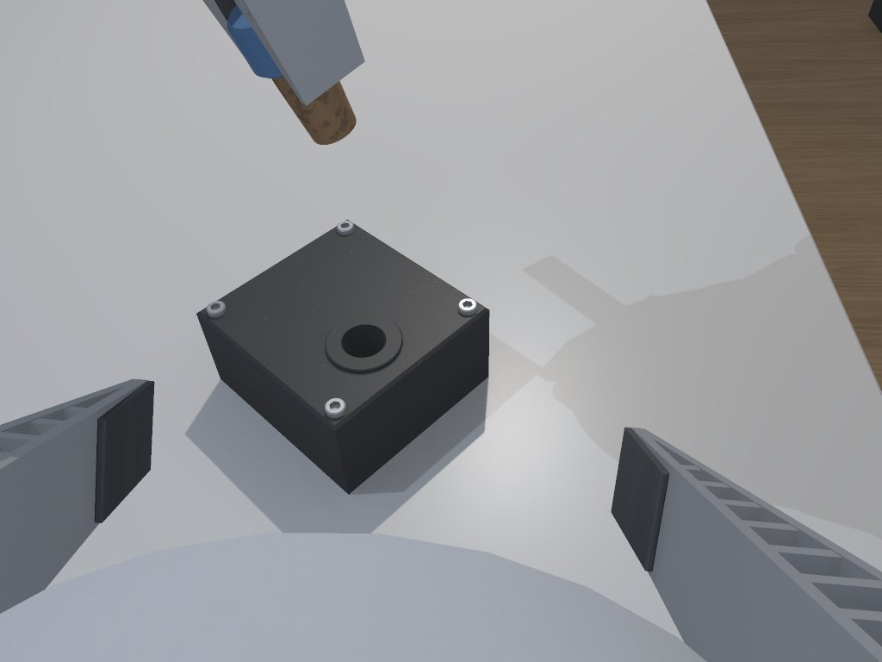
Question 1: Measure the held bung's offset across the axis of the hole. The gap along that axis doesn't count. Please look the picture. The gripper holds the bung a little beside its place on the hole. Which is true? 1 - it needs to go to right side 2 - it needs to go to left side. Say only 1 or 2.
2

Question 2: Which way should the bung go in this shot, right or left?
It should go left.

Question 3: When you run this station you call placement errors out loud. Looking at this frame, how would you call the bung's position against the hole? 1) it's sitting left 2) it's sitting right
2

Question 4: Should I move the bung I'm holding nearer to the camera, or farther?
I should move it farther.

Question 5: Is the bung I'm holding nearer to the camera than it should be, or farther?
It's nearer than it should be.

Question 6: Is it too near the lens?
Yes

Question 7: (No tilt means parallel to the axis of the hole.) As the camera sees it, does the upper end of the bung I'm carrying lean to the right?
No
